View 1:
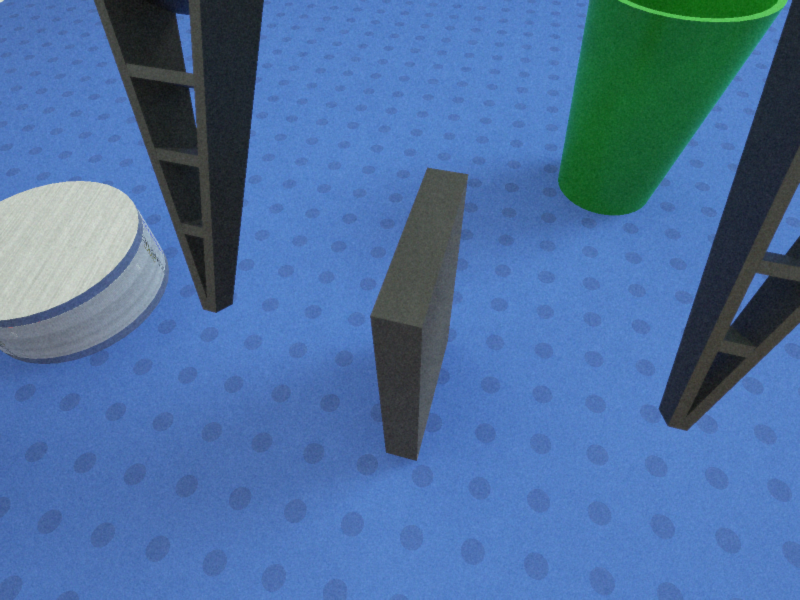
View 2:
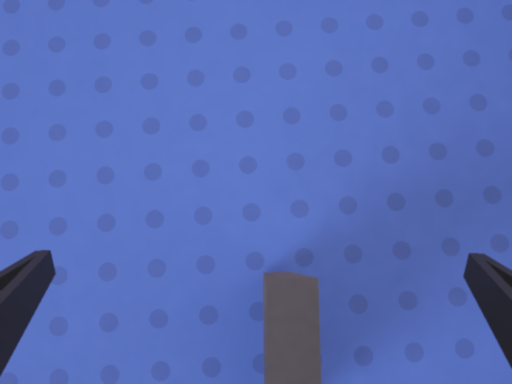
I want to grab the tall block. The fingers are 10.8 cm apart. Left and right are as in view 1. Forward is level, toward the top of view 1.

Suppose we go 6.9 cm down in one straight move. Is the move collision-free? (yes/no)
no
